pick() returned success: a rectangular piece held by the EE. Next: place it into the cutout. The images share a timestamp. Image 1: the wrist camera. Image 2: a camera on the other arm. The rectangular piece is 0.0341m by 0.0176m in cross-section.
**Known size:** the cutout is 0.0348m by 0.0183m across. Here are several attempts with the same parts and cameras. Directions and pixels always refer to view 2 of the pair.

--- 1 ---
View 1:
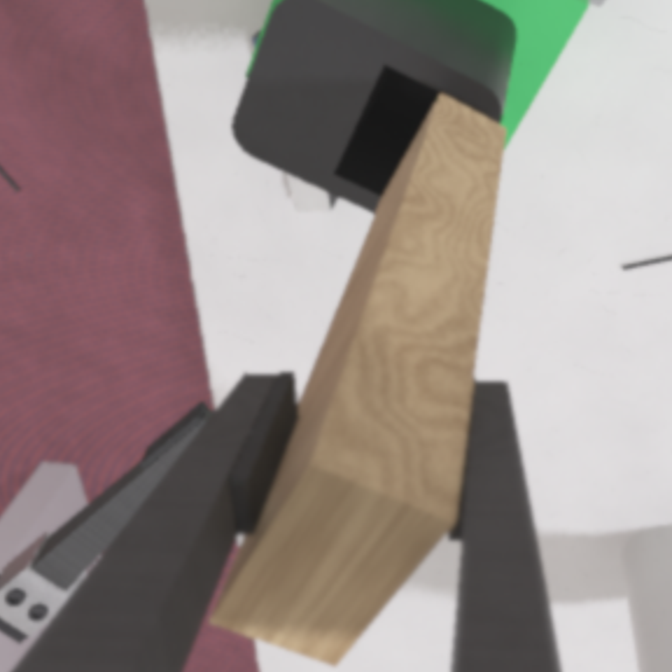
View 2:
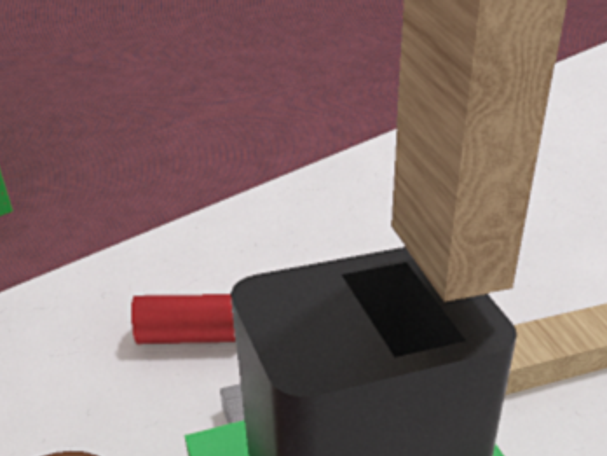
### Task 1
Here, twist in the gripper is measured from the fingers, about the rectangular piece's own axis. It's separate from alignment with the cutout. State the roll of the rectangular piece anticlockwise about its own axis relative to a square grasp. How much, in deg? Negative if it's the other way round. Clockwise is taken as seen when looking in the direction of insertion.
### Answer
-28
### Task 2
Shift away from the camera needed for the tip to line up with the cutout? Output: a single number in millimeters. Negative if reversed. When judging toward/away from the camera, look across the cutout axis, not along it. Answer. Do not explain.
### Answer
-9.9
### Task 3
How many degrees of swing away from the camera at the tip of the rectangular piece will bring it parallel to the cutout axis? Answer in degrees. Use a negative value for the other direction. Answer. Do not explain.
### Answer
1
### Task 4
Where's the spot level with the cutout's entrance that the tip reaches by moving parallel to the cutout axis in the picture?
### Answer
[445, 287]

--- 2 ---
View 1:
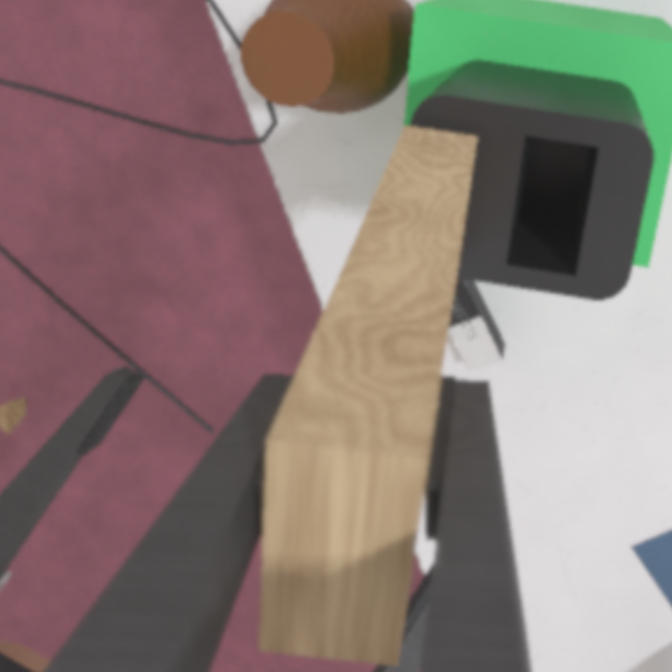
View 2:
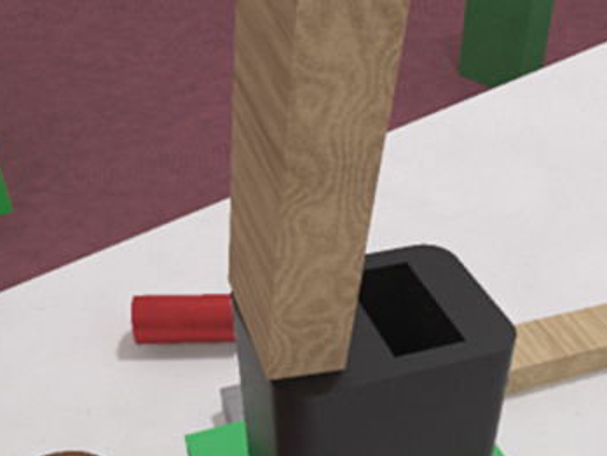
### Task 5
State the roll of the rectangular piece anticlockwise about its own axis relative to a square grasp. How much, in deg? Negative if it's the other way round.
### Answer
-7
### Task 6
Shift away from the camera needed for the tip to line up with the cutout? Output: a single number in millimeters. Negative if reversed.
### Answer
11.3
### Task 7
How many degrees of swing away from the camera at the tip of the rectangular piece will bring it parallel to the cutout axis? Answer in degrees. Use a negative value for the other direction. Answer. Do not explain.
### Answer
-3
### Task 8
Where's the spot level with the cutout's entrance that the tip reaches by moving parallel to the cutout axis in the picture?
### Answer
[284, 333]

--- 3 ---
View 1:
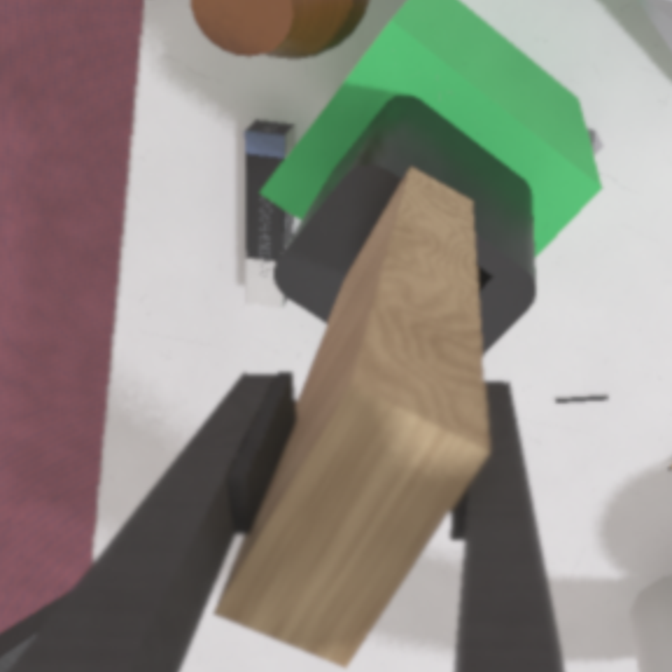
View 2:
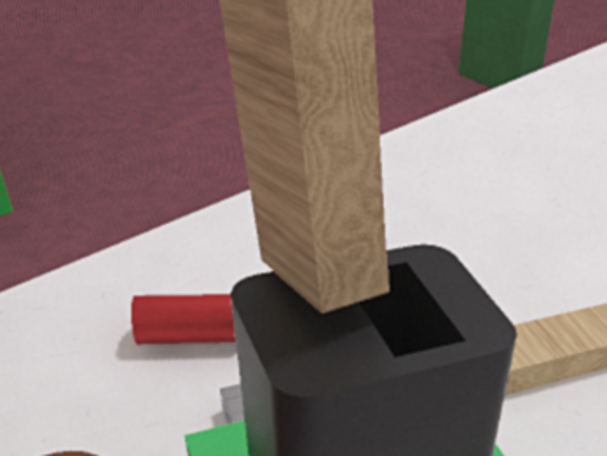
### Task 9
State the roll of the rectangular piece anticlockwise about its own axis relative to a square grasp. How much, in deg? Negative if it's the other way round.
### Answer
-29
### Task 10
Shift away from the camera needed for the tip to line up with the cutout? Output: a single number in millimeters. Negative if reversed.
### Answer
-6.5
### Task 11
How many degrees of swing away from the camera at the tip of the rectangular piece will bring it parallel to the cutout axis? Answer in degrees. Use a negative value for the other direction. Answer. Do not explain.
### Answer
8
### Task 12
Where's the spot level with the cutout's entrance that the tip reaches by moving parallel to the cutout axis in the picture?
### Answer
[322, 287]

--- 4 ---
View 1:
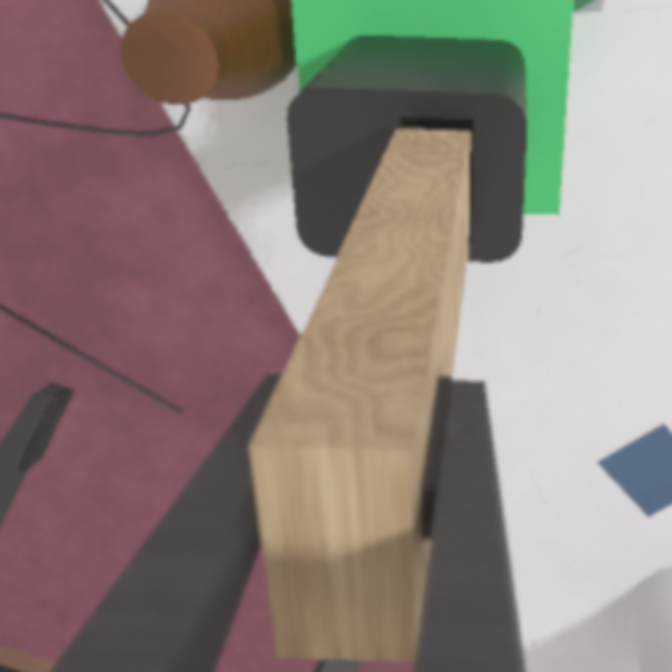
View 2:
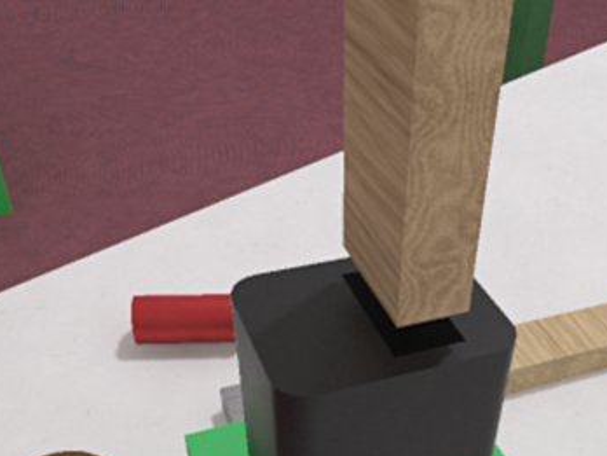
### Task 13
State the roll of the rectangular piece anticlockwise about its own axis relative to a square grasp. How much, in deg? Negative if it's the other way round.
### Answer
0
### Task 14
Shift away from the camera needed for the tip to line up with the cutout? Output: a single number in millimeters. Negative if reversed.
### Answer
0.0
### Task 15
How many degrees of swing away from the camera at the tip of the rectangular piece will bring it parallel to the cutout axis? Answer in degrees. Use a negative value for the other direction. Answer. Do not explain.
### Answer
0
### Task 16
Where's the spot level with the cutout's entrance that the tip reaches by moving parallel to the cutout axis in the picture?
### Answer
[401, 306]

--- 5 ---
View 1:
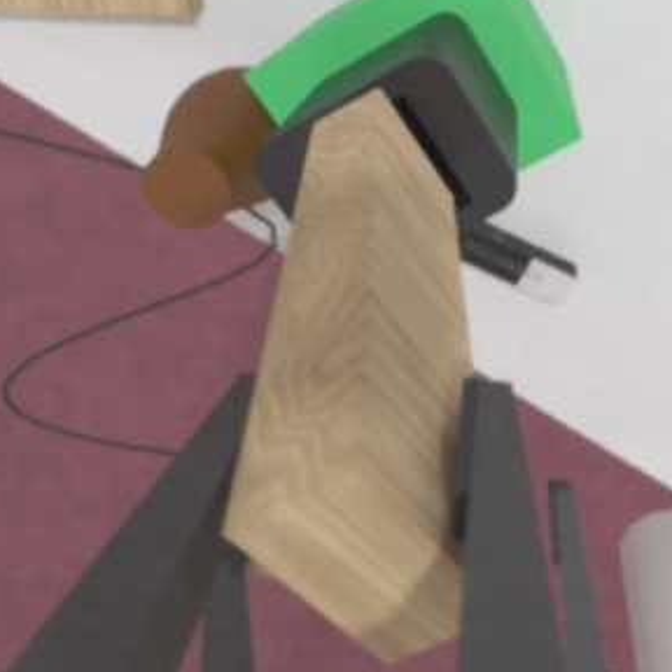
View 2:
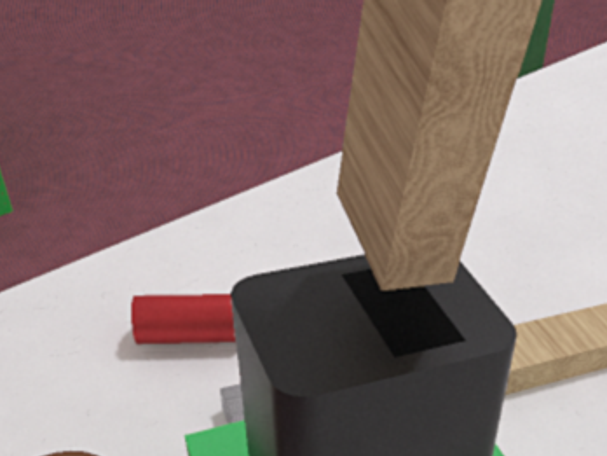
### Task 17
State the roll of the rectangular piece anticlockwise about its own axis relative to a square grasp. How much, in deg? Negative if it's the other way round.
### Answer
29
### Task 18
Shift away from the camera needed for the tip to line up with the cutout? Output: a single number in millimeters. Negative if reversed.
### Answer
-7.3
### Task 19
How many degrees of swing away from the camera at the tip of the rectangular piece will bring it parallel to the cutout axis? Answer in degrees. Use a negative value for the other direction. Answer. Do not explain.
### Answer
-7
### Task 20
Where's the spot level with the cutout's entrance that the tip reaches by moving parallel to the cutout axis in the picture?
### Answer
[389, 288]

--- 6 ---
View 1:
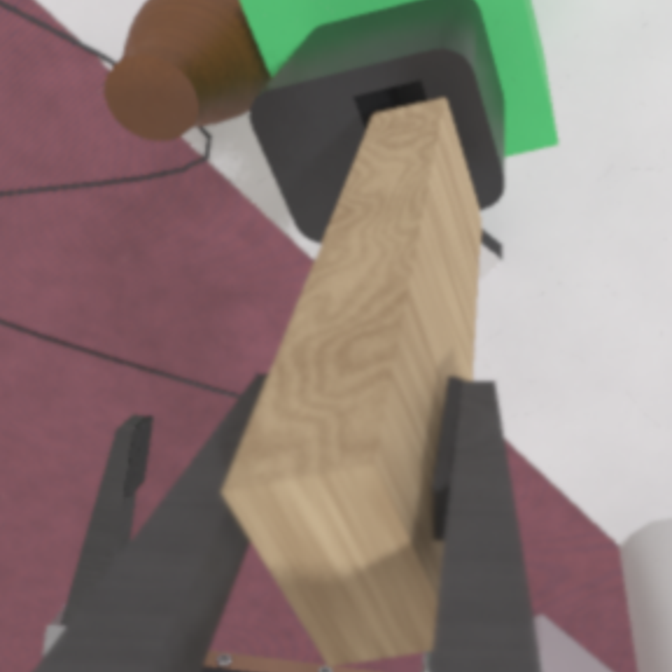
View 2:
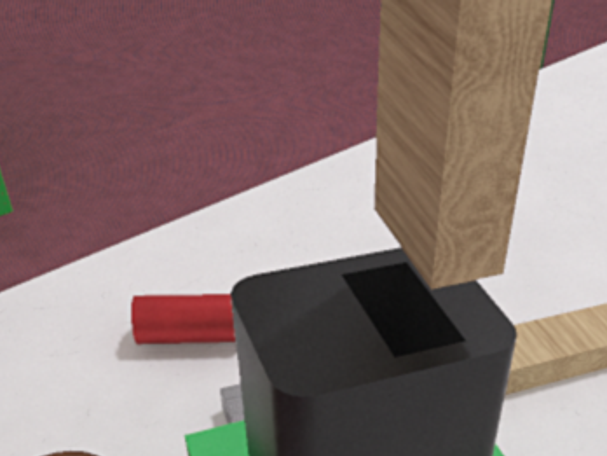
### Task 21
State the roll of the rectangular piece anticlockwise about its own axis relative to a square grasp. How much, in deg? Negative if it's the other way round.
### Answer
15
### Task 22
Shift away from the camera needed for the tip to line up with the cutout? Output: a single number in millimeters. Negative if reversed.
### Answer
-3.6
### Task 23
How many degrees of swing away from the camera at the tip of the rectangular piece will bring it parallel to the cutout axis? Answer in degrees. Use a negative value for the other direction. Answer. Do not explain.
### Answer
-1
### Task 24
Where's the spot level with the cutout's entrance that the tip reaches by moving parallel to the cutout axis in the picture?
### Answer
[429, 300]
